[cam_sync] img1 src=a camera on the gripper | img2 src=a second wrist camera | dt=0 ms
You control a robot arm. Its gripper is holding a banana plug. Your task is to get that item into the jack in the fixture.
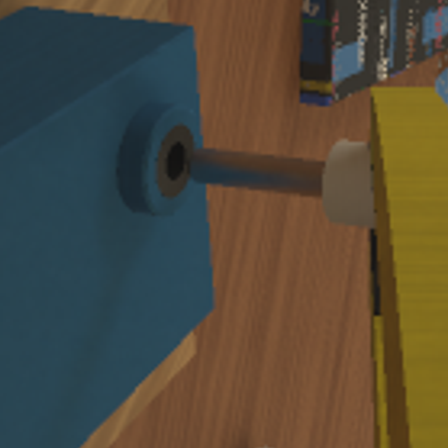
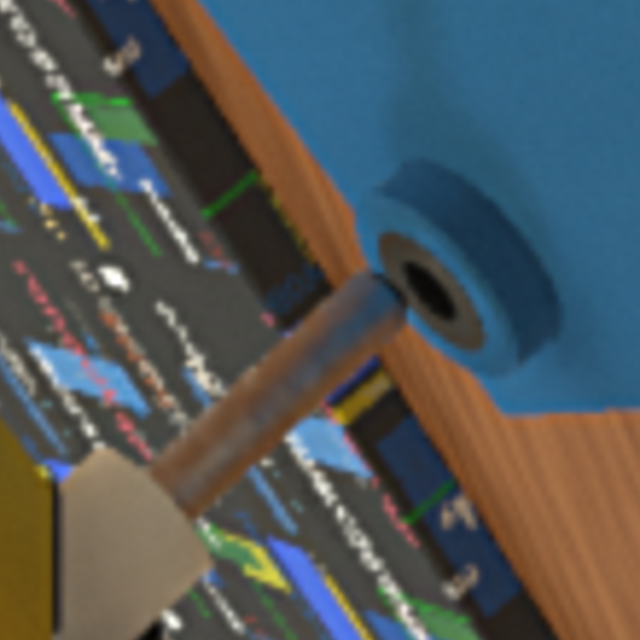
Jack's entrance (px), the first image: [175, 161]
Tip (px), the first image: [194, 164]
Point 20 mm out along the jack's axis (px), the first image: [338, 189]
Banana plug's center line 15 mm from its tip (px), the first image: [313, 178]
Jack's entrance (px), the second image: [430, 291]
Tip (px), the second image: [389, 291]
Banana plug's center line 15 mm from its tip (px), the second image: [194, 471]
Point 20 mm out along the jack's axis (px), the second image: [157, 522]
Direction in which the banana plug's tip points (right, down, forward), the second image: [0.72, -0.64, 0.25]
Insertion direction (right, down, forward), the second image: [0.75, -0.61, 0.26]
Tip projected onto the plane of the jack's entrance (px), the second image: [404, 277]
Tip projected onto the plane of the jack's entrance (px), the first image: [185, 162]

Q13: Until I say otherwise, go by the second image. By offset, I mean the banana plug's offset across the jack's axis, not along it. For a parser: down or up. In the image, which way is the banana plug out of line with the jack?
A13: up

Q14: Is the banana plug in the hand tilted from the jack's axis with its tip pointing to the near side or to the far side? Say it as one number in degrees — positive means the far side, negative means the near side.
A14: -1

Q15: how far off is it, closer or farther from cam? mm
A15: farther, 1.7 mm

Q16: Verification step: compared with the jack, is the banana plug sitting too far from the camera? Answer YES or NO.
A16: YES

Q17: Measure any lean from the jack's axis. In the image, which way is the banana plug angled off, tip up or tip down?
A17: Tip up

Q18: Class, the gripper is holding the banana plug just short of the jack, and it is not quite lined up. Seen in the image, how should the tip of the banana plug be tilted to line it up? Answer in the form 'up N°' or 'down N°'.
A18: down 3°

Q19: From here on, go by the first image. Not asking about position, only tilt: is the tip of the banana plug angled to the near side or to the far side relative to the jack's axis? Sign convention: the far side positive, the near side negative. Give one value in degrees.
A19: 1
